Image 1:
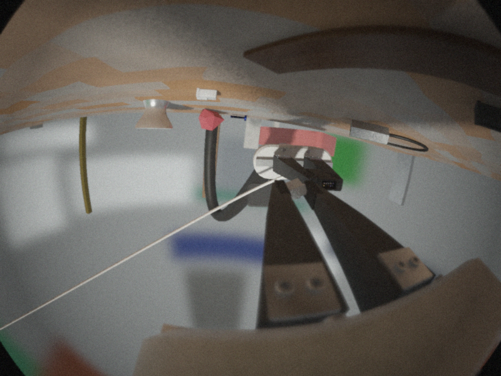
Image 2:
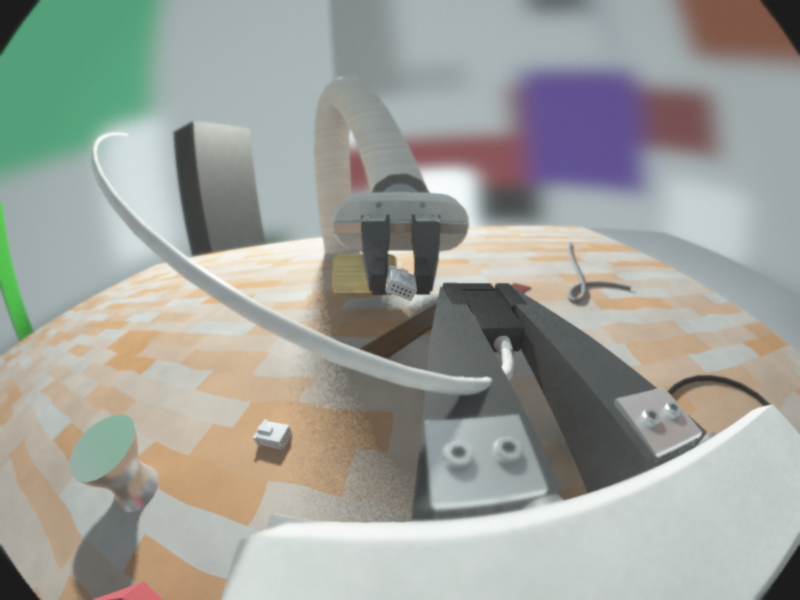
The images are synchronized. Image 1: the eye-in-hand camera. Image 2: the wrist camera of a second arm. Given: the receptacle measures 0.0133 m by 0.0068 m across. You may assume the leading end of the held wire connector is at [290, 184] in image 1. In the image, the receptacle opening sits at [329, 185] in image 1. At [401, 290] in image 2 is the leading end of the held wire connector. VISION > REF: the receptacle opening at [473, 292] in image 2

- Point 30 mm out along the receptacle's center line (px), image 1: [347, 198]
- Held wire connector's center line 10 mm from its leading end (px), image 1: [294, 189]
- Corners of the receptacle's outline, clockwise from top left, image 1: [322, 180], [337, 181], [335, 189], [321, 189]
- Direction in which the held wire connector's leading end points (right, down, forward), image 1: [-0.02, -0.34, 0.94]
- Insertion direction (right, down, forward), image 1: [-0.02, -0.30, 0.95]
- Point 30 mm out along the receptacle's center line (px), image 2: [460, 271]
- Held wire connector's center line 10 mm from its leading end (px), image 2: [401, 281]
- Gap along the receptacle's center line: 1.9 mm
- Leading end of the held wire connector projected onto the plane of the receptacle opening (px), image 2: [401, 292]
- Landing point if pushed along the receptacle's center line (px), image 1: [290, 184]
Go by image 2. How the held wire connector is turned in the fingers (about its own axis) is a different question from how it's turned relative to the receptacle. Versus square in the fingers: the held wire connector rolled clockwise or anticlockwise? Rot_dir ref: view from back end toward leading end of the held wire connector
Anticlockwise
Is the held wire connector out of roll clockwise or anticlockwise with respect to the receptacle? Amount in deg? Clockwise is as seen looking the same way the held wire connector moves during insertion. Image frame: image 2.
23° anticlockwise
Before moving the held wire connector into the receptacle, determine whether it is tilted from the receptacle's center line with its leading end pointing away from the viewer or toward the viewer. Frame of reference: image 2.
Away
